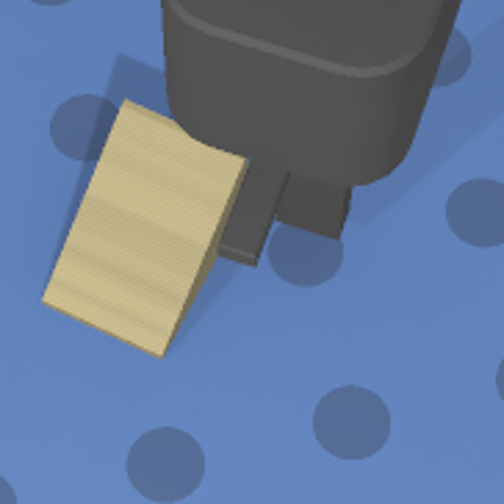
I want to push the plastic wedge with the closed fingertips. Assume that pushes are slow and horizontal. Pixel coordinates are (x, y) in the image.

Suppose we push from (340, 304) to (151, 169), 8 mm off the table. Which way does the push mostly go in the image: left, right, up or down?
left

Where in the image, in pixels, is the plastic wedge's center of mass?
(156, 215)

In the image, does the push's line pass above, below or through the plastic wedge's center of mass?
Above it

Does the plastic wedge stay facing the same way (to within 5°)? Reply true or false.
false
